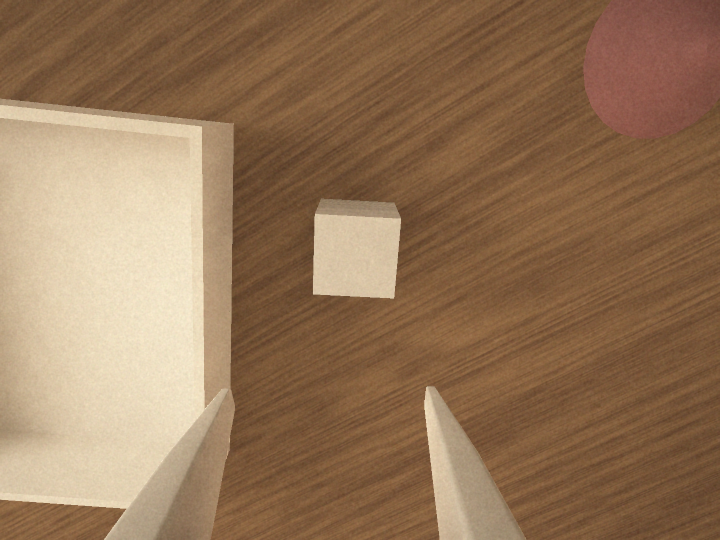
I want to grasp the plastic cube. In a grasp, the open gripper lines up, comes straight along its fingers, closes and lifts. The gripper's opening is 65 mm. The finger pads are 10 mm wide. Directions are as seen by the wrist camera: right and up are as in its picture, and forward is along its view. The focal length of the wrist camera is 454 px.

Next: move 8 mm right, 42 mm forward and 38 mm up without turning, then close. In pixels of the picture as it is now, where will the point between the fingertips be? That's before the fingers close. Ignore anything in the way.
(353, 281)

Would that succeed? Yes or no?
Yes

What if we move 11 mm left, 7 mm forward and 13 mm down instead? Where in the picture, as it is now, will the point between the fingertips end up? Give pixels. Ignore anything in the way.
(298, 427)

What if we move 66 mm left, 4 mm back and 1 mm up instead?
(126, 396)

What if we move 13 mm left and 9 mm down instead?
(290, 423)

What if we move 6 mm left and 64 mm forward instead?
(325, 359)
